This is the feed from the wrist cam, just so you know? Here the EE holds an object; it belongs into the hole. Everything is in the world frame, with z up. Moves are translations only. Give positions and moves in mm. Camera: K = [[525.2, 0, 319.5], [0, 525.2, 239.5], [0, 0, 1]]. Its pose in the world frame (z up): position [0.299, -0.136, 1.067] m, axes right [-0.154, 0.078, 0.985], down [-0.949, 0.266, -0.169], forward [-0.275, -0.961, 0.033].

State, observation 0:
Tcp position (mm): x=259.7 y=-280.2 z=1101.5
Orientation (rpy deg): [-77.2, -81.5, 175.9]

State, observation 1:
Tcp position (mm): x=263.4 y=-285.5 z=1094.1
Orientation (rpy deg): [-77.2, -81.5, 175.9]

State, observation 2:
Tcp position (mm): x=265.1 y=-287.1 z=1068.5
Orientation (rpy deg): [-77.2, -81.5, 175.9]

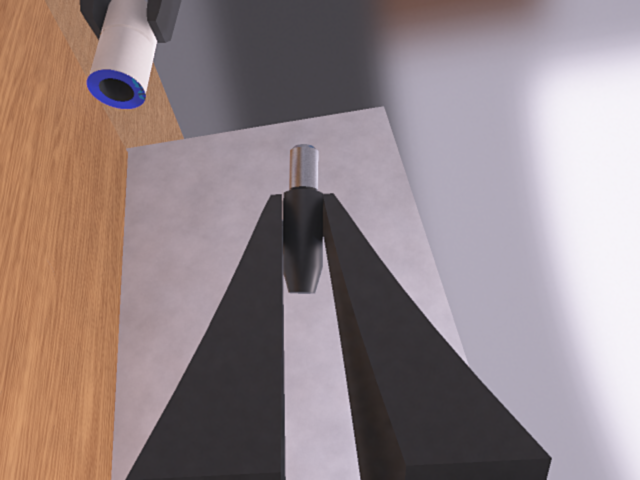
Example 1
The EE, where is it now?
x=265.1 y=-287.1 z=1068.5
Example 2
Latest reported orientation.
[-77.2, -81.5, 175.9]
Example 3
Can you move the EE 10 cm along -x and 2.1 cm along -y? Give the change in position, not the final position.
x=-100.0 y=-21.0 z=0.0
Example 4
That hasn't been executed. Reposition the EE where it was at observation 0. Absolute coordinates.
x=259.7 y=-280.2 z=1101.5
